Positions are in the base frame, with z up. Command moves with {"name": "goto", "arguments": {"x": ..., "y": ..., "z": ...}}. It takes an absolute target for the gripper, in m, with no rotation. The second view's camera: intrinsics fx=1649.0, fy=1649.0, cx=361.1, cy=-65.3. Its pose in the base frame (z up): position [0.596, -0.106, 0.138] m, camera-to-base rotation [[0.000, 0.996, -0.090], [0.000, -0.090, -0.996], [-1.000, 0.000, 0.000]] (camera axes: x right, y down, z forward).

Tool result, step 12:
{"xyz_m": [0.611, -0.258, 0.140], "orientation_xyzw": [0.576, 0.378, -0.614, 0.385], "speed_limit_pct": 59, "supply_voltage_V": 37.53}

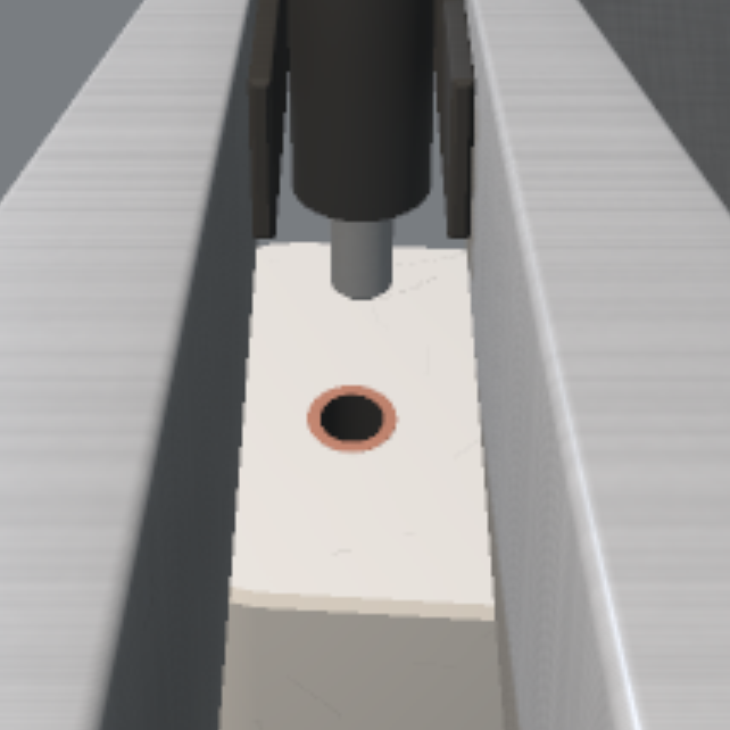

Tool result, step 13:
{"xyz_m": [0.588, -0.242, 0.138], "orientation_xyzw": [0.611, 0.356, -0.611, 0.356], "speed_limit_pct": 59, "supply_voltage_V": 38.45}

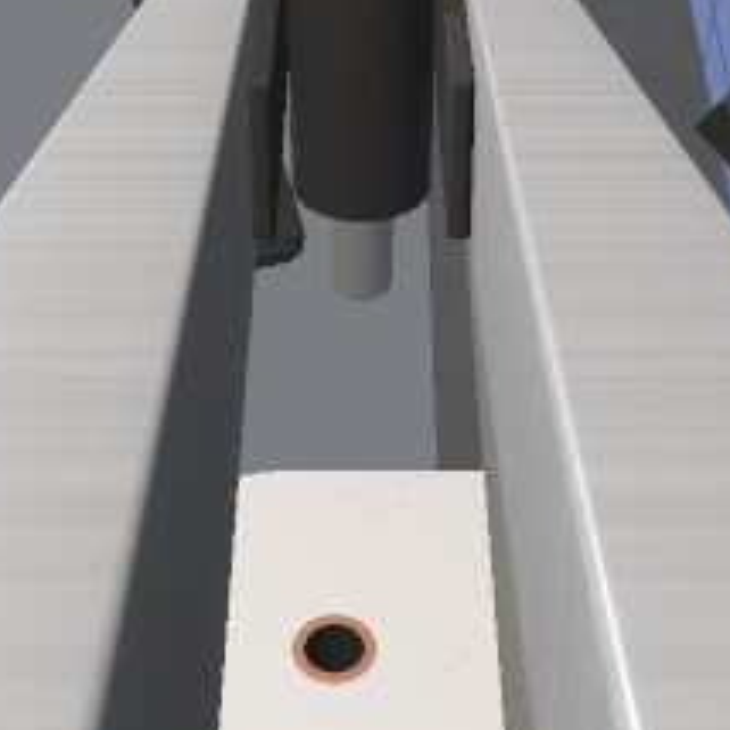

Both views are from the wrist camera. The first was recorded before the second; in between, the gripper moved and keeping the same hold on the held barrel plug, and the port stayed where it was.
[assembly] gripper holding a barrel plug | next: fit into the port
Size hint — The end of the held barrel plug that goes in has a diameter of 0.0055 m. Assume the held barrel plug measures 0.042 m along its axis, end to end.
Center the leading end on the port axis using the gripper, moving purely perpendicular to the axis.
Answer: {"name": "goto", "arguments": {"x": 0.588, "y": -0.243, "z": 0.141}}

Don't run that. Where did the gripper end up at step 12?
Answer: [0.611, -0.258, 0.140]

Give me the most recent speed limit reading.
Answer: 59%
